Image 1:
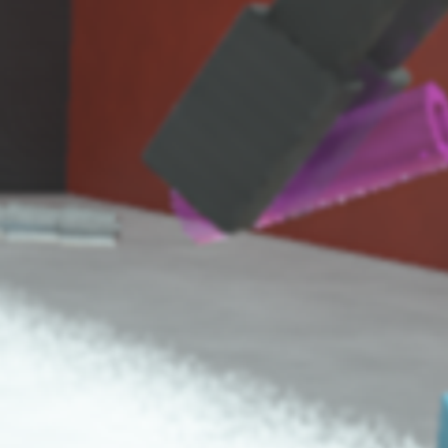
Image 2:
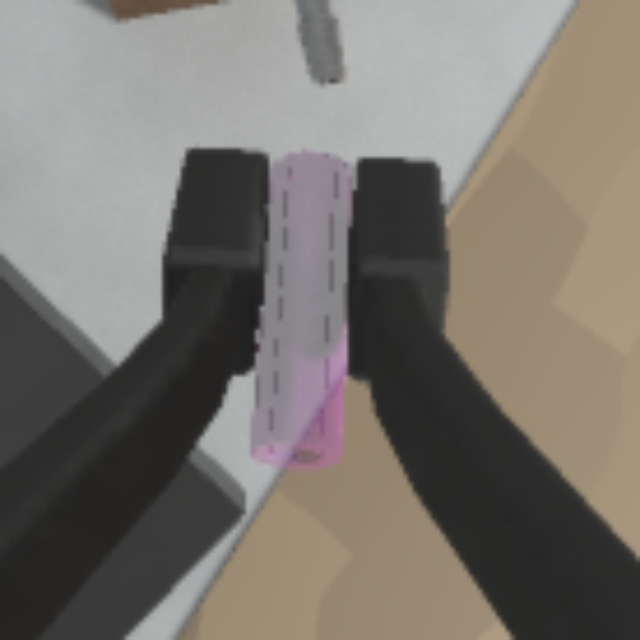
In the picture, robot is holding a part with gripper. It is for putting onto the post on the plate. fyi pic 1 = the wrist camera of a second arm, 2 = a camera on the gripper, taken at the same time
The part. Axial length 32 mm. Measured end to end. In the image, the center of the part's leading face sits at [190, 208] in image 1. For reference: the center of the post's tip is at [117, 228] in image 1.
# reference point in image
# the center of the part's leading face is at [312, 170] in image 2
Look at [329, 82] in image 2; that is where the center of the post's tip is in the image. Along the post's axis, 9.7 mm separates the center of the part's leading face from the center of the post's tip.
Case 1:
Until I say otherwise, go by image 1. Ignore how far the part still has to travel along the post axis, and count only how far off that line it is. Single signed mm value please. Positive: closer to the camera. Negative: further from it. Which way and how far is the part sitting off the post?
4

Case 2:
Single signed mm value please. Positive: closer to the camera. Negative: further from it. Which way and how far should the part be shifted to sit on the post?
-4

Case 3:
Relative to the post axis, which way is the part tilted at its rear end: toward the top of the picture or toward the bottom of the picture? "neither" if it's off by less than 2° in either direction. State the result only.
Up

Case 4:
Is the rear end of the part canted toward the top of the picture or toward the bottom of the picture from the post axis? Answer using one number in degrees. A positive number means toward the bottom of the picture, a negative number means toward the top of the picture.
-19

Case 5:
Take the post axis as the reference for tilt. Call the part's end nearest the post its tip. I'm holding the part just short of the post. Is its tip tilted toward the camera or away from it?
Away from the camera.
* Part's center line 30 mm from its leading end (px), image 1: [427, 129]
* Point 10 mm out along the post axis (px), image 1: [196, 233]
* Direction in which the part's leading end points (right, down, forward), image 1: [-0.83, 0.18, 0.53]
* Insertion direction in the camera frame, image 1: [-0.97, -0.10, 0.23]
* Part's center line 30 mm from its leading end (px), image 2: [296, 439]
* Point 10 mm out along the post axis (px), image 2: [346, 170]
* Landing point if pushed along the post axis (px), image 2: [294, 82]
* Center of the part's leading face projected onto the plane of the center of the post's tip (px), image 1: [110, 204]
